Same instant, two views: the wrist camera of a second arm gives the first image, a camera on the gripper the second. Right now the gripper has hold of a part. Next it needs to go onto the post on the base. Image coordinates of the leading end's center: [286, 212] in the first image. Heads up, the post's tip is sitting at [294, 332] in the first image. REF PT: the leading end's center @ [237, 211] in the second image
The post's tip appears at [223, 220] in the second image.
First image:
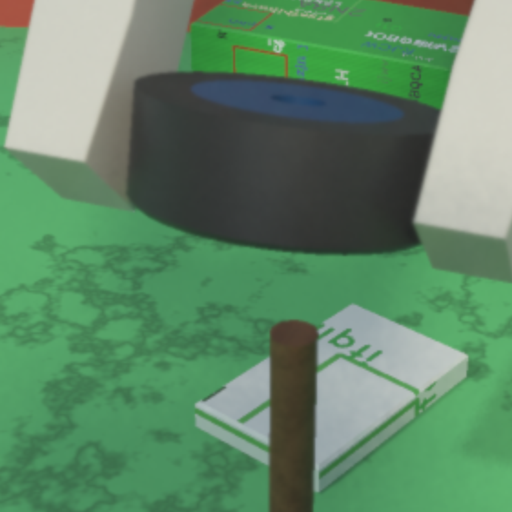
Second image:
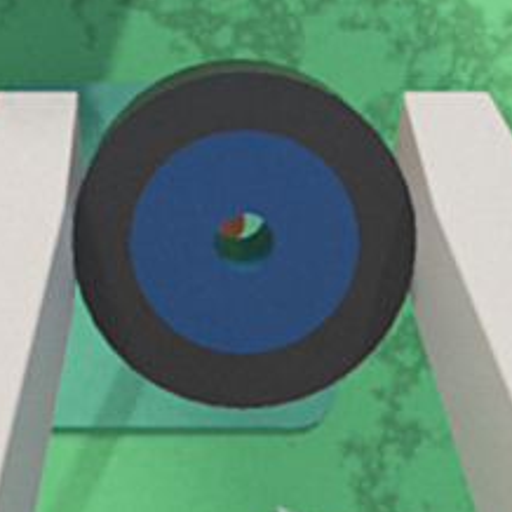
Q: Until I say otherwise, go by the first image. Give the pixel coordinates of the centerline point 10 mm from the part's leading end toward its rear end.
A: [296, 116]

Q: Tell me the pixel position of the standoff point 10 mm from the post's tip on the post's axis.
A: [295, 253]

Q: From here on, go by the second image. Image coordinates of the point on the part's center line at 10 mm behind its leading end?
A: [243, 238]

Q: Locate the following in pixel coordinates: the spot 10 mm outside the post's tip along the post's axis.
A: [227, 220]

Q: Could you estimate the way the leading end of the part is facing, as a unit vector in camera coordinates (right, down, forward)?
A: [0.01, -0.10, 1.00]

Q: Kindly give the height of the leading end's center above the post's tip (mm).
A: 15.2 mm

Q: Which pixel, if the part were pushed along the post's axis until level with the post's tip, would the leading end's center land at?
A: [229, 213]

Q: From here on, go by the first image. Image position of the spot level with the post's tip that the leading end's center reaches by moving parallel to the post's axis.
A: [284, 335]

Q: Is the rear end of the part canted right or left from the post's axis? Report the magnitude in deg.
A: Right, 5.3 degrees

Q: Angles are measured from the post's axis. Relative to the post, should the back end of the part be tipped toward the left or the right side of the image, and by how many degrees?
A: Toward the left side, 5.3 degrees

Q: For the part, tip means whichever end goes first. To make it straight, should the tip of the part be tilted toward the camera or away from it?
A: The tip should be tilted 14.4° away from the camera.

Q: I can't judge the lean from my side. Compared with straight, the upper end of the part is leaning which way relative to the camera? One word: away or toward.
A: away

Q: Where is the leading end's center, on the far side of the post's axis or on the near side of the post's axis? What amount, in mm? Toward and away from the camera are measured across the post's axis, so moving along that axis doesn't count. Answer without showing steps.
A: Near side, 0.5 mm

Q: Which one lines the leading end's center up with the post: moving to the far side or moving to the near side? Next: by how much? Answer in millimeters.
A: Far side, 0.5 mm

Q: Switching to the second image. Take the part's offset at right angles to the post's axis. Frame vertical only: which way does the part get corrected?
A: Toward the bottom

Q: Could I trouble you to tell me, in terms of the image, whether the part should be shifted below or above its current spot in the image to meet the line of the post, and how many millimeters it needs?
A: Below, 0.8 mm
